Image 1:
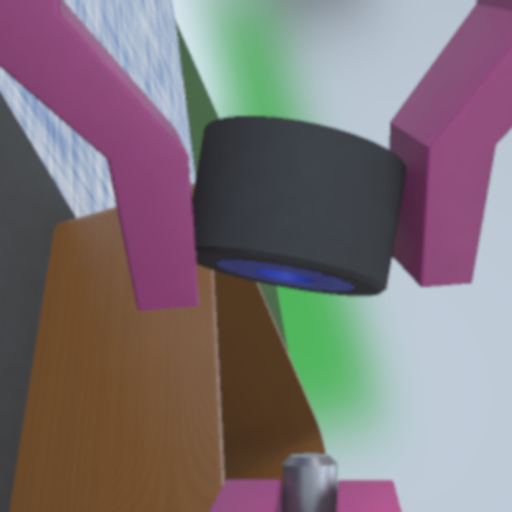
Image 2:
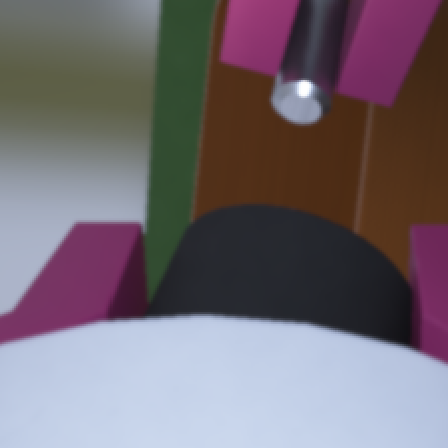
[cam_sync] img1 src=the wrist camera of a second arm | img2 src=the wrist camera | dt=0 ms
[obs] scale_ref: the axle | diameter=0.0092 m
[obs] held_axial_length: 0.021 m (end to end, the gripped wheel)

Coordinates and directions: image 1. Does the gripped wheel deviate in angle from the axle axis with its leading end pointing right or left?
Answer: Left
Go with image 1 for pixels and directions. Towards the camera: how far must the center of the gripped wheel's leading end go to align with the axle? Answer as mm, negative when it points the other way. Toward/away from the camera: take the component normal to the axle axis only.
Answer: 2
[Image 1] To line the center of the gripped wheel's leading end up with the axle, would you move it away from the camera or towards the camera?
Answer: Towards
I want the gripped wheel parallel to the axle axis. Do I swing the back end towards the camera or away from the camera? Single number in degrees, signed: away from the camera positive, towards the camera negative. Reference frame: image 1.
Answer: -1
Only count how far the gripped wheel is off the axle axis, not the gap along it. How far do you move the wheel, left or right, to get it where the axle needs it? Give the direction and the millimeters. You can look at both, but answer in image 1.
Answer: 4 mm right
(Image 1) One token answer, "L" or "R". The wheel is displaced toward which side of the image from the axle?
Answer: L
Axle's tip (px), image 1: [309, 455]
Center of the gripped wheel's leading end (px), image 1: [285, 276]
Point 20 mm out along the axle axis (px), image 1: [309, 332]
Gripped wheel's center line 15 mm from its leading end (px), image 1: [300, 186]
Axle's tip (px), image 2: [300, 109]
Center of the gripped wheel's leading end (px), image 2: [298, 282]
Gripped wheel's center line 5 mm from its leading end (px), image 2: [286, 311]
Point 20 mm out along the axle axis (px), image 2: [281, 212]
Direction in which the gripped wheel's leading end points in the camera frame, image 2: [0.29, -0.71, 0.64]
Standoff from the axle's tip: 29 mm
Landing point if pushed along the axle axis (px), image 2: [324, 123]
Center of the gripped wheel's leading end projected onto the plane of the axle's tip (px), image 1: [285, 454]
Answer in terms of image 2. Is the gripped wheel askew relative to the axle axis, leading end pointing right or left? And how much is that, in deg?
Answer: 10 degrees right
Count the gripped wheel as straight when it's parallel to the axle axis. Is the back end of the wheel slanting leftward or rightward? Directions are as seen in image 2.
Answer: It slants leftward.
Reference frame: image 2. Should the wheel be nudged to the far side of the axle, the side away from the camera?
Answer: No
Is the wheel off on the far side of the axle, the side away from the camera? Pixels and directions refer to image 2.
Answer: Yes
